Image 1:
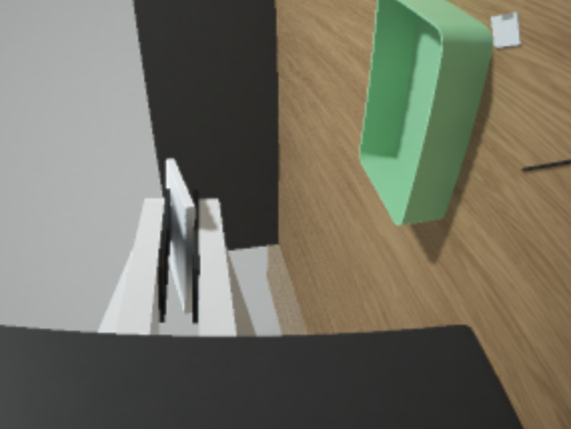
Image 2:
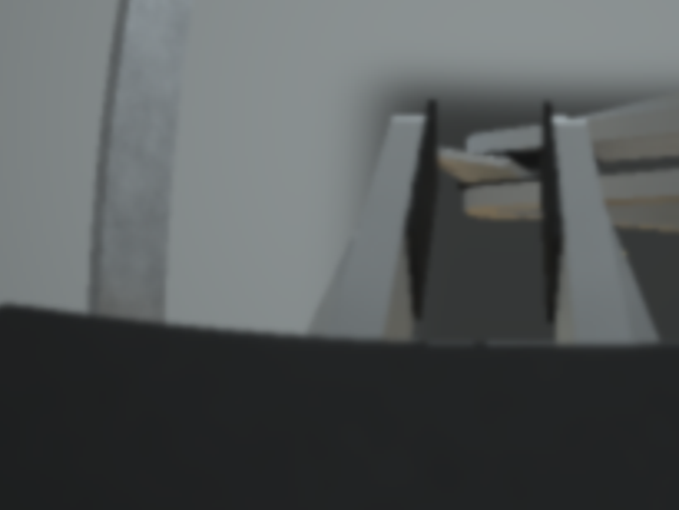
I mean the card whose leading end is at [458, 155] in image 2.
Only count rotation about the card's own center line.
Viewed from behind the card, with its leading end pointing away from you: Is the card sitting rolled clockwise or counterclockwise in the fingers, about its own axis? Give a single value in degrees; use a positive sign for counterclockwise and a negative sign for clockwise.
13

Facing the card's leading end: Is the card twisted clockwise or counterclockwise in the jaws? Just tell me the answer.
clockwise

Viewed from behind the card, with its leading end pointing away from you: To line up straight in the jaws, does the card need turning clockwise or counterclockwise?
clockwise

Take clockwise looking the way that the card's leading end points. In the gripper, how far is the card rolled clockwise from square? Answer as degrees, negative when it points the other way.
-13

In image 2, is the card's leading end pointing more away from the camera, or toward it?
toward
